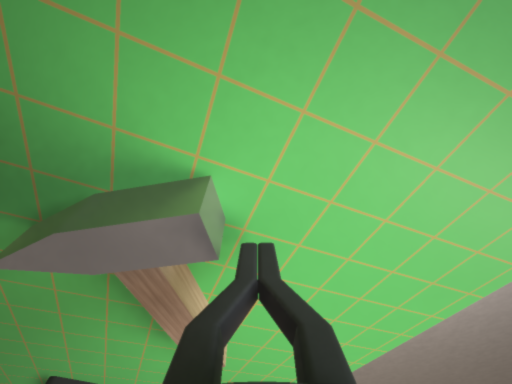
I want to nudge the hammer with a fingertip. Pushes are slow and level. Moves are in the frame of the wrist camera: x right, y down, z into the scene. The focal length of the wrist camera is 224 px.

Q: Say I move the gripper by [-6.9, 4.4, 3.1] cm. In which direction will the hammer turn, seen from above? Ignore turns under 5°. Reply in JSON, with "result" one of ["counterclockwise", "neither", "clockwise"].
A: {"result": "clockwise"}
